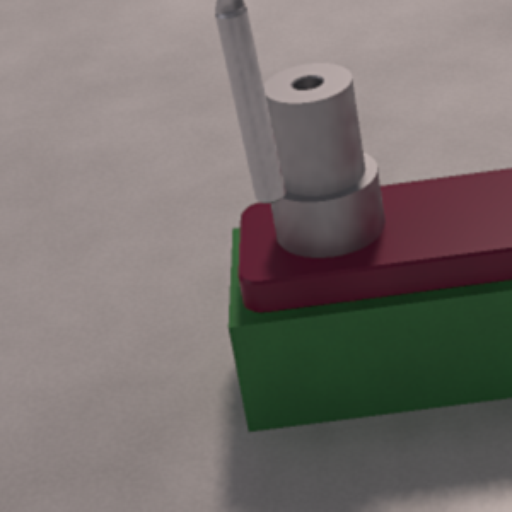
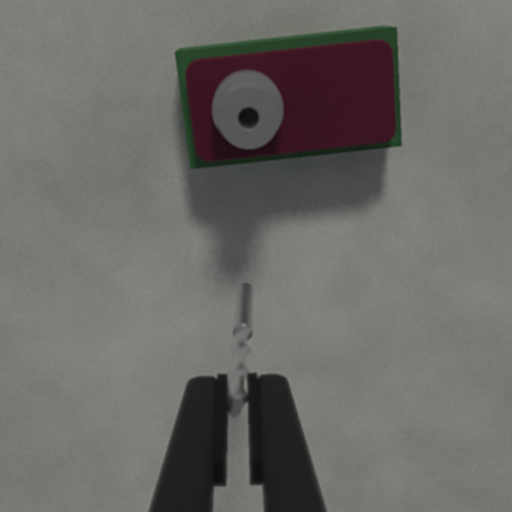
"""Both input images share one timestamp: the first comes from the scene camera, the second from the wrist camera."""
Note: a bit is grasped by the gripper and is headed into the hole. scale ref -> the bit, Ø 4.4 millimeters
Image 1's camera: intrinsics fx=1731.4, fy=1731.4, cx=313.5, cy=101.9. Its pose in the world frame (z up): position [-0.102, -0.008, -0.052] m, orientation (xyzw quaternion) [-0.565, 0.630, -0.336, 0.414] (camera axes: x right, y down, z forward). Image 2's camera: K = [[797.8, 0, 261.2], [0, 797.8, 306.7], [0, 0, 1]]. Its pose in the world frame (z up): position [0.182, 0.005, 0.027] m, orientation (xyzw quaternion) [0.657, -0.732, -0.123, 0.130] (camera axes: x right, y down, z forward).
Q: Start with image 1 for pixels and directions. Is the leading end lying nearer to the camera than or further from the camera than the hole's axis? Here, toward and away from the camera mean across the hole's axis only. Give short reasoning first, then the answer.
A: Leading end at (271, 197), hole at (307, 82)
Gap along the axis ≈ 3.0 mm
Pushed straight in, it lands at (274, 215)
Its miss has a component of 124.8 px nearer to the camera
Scale that way ≈ 2.94 px/mm
Offset = 124.8 / 2.94 = 42.4 mm
Answer: Nearer

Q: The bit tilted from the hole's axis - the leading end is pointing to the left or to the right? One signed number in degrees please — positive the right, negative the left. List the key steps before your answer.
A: Leading end at (271, 197)
20 mm back along its center line: (243, 70)
If it were straight, that would be at (248, 70)
The difference has a component of 5.1 px to the left
At about 7.32 px/mm, that's 5.1 / 7.32 = 0.7 mm
Its rear end leans asin(0.7 / 20) = 2° that way, so its leading end points to the right
Answer: 2

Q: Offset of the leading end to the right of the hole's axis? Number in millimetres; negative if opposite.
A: -8.3

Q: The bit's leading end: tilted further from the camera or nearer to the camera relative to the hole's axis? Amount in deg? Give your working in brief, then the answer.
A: Leading end at (271, 197)
20 mm back along its center line: (243, 70)
If it were straight, that would be at (248, 70)
The difference has a component of 0.4 px further from the camera
At about 3.0 px/mm, that's 0.4 / 3.0 = 0.1 mm
Its rear end leans asin(0.1 / 20) = 0° that way
Answer: 0 degrees
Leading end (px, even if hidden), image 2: (245, 290)
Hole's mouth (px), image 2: (248, 118)
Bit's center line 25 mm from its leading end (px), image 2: (243, 326)
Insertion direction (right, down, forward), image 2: [-0.03, -0.35, 0.94]
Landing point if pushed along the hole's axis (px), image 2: (245, 286)

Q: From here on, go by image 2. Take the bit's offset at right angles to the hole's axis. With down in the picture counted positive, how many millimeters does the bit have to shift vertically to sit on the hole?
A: -43.3 mm

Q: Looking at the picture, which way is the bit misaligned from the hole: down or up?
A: Down
